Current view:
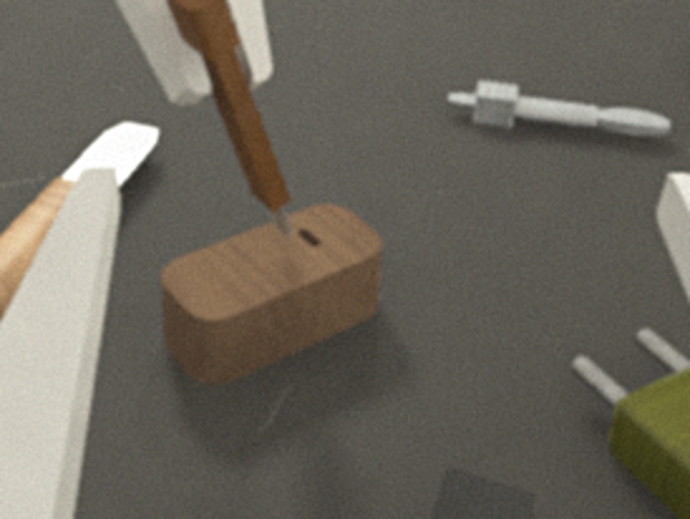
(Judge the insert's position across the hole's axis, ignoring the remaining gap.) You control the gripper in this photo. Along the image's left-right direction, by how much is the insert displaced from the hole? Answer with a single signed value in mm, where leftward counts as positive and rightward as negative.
+6.1 mm

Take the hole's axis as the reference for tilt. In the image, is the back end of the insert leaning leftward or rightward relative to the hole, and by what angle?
Leftward, 15°

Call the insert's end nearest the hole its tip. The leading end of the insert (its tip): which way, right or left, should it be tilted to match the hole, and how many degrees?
Left, 15°

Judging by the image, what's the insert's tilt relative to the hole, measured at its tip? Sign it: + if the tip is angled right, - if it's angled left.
15°

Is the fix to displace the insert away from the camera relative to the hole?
Yes

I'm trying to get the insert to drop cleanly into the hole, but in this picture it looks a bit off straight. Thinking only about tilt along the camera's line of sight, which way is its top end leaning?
Toward the camera

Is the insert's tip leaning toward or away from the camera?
It's leaning away from the camera.
